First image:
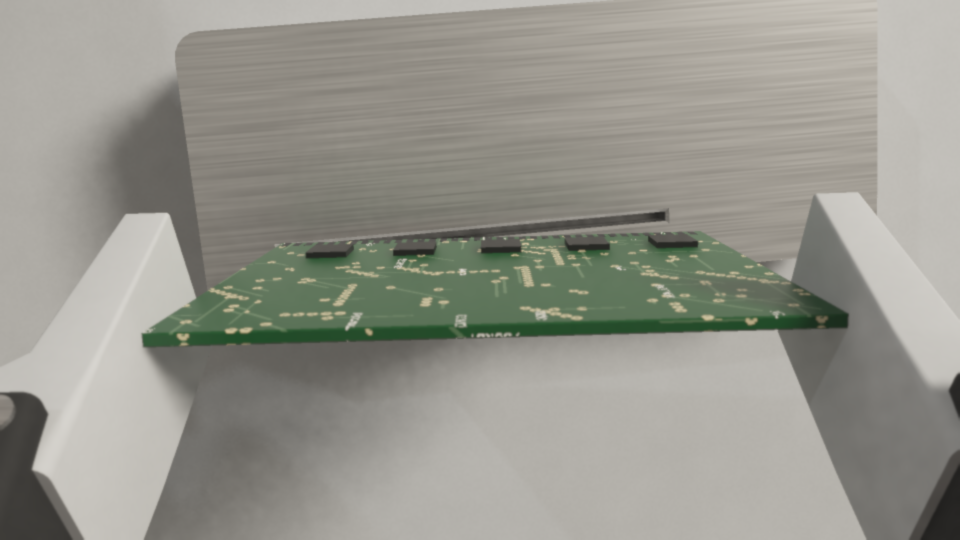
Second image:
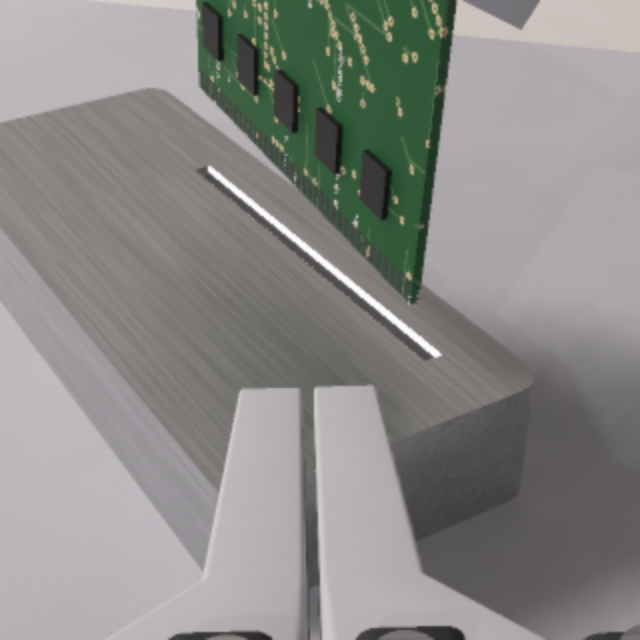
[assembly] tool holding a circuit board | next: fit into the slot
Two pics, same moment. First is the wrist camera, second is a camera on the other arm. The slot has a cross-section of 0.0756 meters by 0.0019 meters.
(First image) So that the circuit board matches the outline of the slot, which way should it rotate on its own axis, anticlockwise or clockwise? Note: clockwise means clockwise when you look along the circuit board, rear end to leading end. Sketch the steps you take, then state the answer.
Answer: Across its leading end, its midline runs from (291, 247) to (691, 235)
Matched to the slot, that would run from (292, 257) to (691, 225)
So it's rolled about 3° clockwise
Answer: Anticlockwise
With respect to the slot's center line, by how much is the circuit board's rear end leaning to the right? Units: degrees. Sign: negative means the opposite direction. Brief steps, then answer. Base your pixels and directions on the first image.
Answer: Leading end at (490, 241)
50 mm back along its center line: (492, 303)
If it were straight, that would be at (529, 297)
The difference has a component of 36.7 px to the left
At about 8.16 px/mm, that's 36.7 / 8.16 = 4.5 mm
Its rear end leans asin(4.5 / 50) = 5° that way, so its leading end points to the right
Answer: -5
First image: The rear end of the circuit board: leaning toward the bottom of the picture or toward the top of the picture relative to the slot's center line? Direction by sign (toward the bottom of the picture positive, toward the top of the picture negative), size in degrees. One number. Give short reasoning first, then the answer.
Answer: Leading end at (490, 241)
50 mm back along its center line: (492, 303)
If it were straight, that would be at (529, 297)
The difference has a component of 5.7 px toward the bottom of the picture
At about 8.04 px/mm, that's 5.7 / 8.04 = 0.7 mm
Its rear end leans asin(0.7 / 50) = 1° that way, so its leading end points toward the top of the picture
Answer: 1
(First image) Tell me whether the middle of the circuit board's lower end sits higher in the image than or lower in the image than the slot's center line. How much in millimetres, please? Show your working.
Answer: Leading end at (490, 241), slot at (475, 233)
Gap along the axis ≈ 11.9 mm
Pushed straight in, it lands at (484, 233)
Its miss has a component of 0.8 px toward the top of the picture
Scale that way ≈ 5.12 px/mm
Offset = 0.8 / 5.12 = 0.2 mm
Answer: Higher, 0.2 mm
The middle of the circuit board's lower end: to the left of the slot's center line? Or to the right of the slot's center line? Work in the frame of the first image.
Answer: Right
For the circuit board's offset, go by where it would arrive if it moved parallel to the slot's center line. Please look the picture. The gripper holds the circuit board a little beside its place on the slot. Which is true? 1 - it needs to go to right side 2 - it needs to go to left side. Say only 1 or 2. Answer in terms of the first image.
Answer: 2
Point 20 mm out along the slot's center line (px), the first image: (484, 248)
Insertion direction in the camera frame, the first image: [-0.08, -0.17, 0.98]
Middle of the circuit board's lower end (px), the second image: (295, 182)
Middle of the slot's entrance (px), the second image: (302, 250)
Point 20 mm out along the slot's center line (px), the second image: (300, 139)
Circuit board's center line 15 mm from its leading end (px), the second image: (298, 97)
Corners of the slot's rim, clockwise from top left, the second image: (202, 172), (210, 170), (430, 349), (420, 353)
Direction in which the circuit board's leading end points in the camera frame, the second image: [-0.03, 0.71, 0.70]
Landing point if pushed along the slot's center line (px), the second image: (297, 246)
